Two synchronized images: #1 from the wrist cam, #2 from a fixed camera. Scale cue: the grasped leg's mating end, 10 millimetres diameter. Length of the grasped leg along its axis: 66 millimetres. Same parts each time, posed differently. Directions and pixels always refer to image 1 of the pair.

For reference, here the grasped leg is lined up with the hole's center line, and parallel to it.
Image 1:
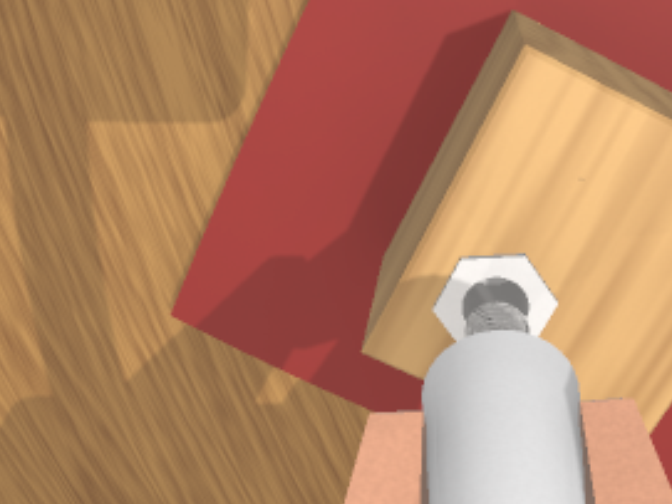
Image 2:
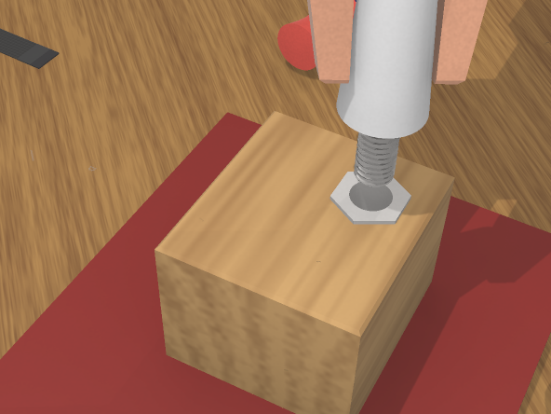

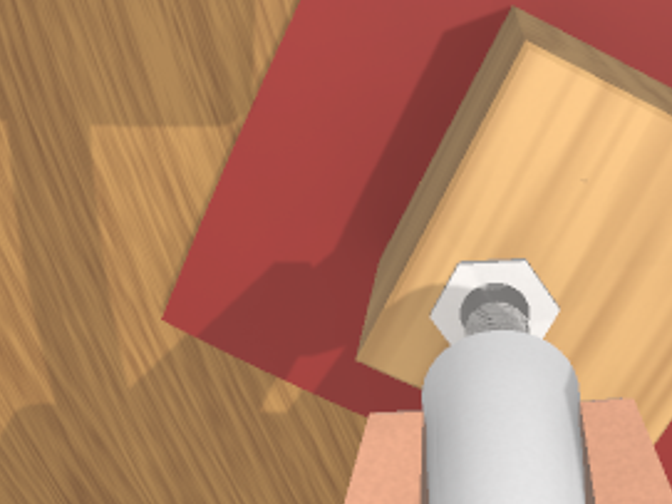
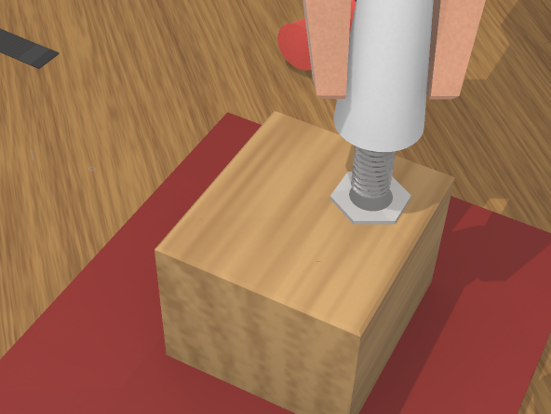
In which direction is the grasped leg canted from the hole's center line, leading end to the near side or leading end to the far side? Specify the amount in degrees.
0°
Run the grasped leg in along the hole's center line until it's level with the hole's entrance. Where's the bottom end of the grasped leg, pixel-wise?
[496, 322]

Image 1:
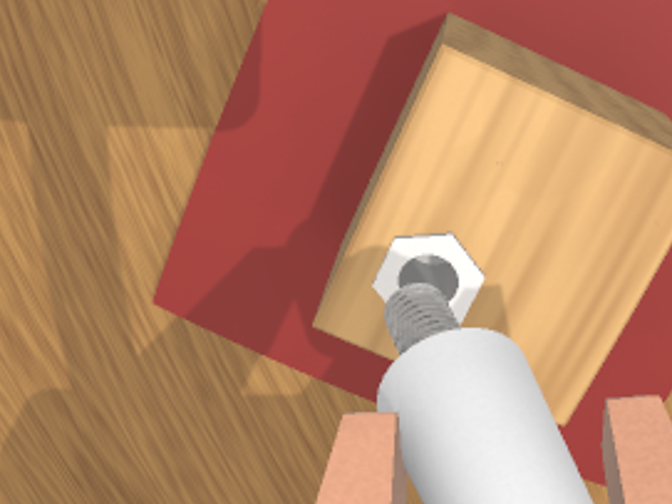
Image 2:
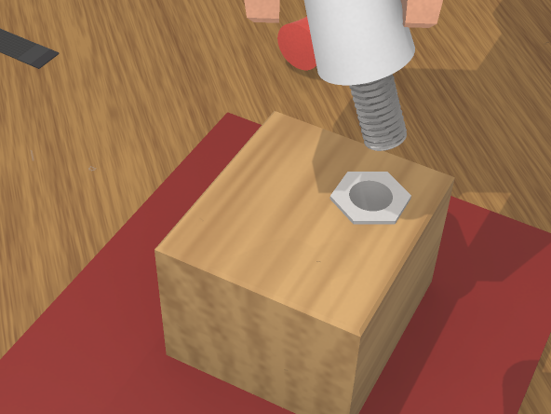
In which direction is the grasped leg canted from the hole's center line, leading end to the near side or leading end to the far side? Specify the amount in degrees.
6° to the near side
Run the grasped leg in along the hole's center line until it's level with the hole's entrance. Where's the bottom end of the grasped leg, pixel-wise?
[422, 246]

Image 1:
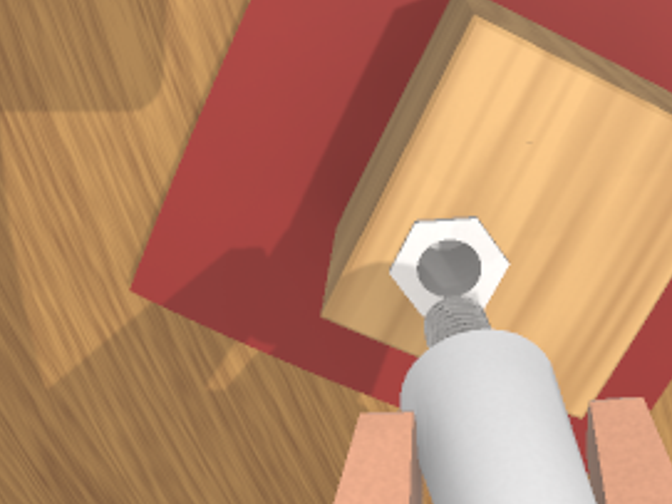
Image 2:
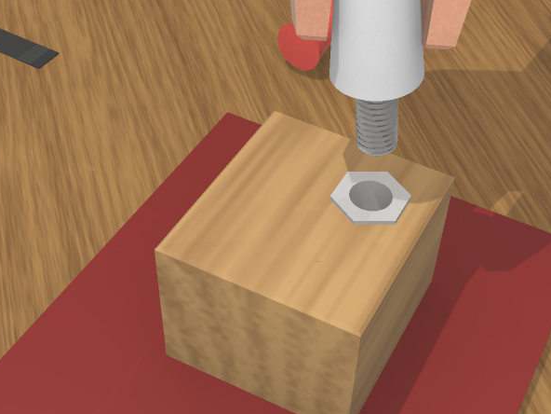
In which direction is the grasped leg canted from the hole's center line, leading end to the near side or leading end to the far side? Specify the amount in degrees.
2° to the near side
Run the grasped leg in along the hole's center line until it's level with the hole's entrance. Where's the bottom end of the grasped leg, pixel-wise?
[449, 279]
